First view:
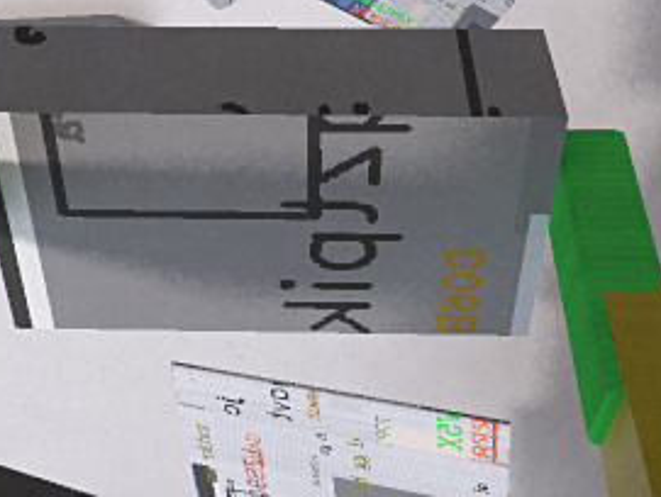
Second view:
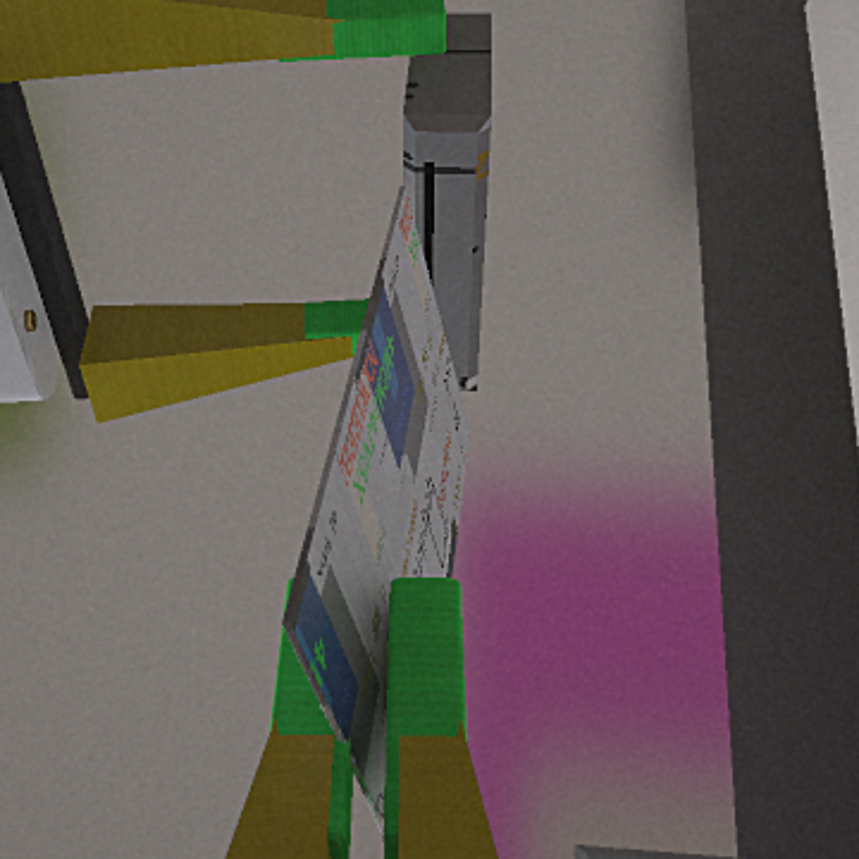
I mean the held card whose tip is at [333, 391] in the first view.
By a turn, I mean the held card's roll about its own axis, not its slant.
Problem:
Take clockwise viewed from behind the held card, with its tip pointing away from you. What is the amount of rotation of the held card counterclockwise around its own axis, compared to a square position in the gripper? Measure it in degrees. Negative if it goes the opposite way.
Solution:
+13
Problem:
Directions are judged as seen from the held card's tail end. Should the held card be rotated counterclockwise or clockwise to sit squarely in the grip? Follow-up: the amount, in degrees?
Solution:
clockwise, 13°
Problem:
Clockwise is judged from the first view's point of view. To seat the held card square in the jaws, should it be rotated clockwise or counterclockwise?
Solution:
counterclockwise
